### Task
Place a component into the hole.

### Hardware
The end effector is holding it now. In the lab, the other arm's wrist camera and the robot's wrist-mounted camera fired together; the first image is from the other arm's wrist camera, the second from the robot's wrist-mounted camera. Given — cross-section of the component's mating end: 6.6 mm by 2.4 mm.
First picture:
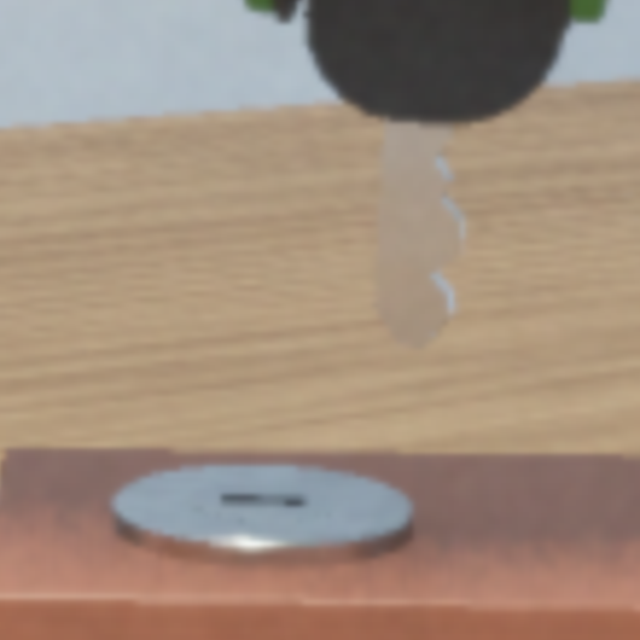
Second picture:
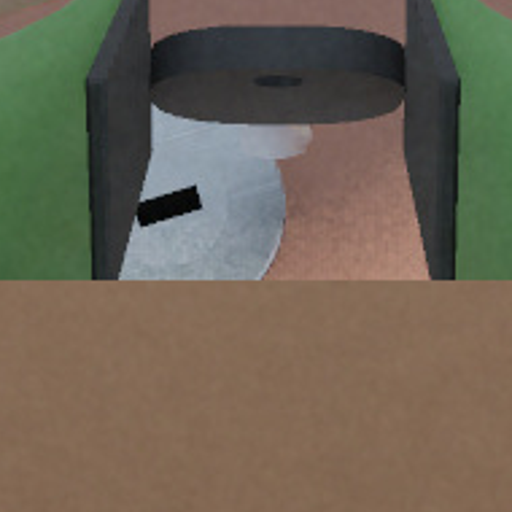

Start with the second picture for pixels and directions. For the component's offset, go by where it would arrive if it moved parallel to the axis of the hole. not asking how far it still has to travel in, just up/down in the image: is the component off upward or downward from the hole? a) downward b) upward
b

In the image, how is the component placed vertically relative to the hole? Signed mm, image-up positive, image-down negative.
+4 mm

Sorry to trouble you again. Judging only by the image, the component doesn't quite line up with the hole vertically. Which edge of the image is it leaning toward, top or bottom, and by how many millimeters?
Top, 4 mm

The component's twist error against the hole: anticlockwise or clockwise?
The twist error is clockwise.

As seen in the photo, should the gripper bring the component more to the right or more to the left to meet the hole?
It should bring it more to the left.

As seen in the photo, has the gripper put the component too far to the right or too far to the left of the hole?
It has put it too far to the right.
